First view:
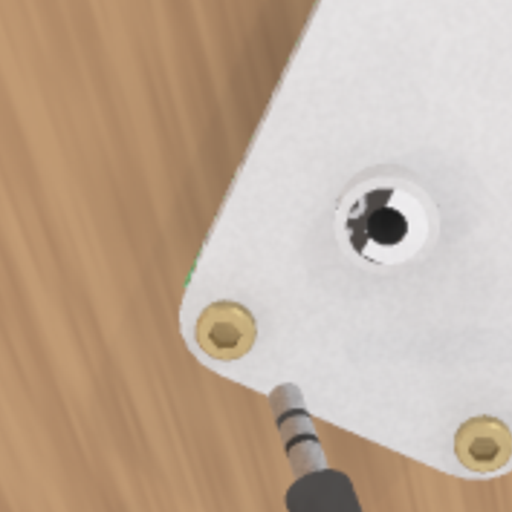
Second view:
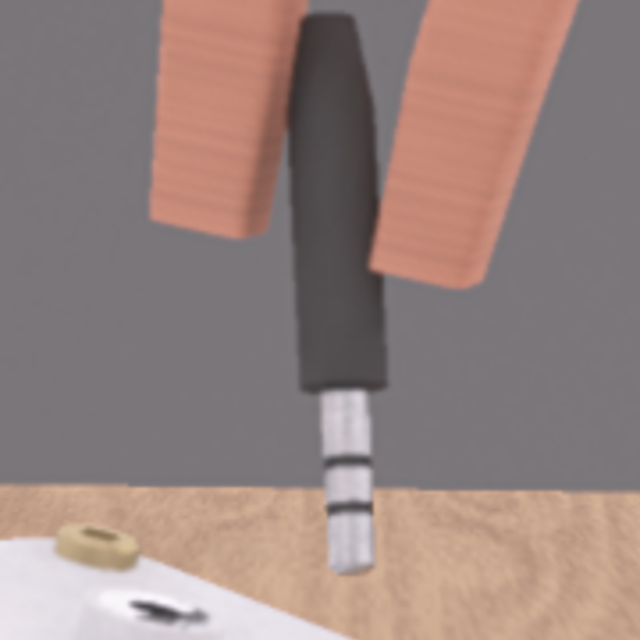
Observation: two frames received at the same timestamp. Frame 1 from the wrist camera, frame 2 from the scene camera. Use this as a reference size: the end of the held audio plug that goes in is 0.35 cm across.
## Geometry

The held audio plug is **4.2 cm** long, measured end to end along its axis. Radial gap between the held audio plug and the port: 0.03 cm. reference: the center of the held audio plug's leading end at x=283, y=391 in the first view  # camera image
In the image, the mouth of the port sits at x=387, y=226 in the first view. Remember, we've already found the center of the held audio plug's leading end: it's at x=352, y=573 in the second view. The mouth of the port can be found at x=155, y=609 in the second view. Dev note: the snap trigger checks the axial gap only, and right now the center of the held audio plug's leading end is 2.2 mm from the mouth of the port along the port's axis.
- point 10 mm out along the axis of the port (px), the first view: x=385, y=265
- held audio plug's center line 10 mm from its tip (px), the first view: x=307, y=462
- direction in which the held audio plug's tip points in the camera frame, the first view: [-0.28, -0.67, 0.68]
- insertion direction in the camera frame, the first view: [0.03, -0.44, 0.90]
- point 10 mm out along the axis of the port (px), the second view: x=183, y=475
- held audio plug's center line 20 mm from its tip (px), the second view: x=340, y=308
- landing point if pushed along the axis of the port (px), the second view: x=346, y=601
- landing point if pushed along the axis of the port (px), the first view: x=285, y=382

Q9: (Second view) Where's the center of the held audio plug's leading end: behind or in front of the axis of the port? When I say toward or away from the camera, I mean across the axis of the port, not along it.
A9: behind

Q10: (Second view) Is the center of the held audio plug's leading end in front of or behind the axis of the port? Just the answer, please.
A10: behind

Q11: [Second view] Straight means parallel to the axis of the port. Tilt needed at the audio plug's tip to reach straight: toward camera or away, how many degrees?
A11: Away, 22°

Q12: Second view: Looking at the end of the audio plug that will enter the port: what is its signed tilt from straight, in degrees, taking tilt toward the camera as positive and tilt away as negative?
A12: 22°

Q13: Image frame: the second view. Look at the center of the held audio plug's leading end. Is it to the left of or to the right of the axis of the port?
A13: right

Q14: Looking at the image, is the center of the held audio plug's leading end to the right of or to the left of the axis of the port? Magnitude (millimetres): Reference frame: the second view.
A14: right, 13.4 mm

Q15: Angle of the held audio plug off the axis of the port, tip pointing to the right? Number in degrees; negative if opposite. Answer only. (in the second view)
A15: 14

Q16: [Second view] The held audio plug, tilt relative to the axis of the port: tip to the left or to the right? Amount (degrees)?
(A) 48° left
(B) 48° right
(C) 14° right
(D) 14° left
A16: C
